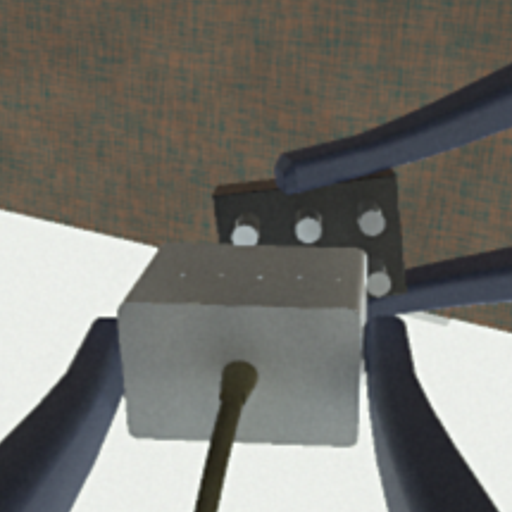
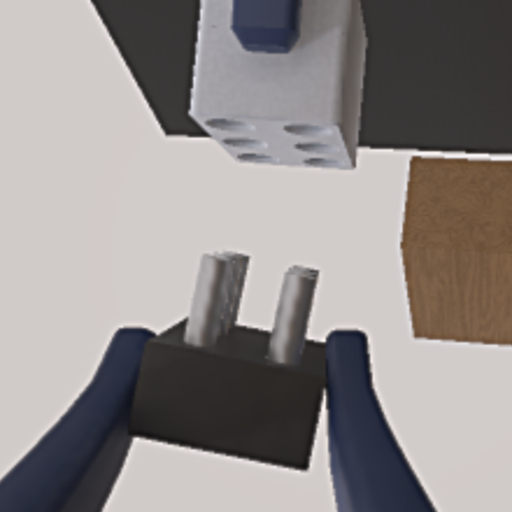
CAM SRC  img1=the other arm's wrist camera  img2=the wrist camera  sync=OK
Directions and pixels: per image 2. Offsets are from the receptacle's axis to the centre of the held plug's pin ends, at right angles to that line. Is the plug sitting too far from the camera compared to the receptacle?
No

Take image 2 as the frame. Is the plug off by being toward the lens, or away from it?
Toward the lens, 6.4 mm.

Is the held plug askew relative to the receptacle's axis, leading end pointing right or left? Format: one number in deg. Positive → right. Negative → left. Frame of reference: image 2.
6

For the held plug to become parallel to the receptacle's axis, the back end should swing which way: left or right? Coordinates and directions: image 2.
right

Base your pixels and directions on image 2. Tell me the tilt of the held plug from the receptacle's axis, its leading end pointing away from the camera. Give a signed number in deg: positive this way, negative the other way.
-7

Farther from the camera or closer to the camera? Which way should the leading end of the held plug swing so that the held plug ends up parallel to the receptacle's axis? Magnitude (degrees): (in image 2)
farther, 7°

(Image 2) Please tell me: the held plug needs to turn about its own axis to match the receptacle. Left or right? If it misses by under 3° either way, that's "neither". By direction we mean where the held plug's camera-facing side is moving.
left

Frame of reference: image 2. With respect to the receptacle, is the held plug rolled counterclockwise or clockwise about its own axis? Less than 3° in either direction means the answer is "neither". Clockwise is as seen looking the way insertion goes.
clockwise
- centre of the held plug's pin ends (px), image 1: (312, 261)
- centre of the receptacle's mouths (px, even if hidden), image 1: (263, 307)
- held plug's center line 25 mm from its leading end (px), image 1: (310, 232)
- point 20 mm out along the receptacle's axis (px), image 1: (278, 262)
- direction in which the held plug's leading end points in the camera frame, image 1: [0.05, 0.23, -0.97]
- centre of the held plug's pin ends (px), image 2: (265, 263)
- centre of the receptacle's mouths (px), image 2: (281, 145)
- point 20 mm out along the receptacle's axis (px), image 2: (269, 266)
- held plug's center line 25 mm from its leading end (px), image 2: (233, 420)
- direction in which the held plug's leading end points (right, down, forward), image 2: [0.21, -0.98, -0.02]
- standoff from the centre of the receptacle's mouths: 20.1 mm
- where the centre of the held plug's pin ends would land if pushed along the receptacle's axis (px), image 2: (277, 136)
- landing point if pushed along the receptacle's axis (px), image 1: (301, 305)

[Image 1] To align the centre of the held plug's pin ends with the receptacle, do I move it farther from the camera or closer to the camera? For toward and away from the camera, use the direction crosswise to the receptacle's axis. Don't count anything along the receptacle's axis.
farther

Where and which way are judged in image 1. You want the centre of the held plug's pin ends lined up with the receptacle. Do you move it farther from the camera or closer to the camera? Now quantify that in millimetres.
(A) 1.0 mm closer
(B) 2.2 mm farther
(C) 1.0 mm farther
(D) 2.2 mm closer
B

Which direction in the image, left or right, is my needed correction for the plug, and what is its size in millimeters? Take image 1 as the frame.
Left, 6.1 mm
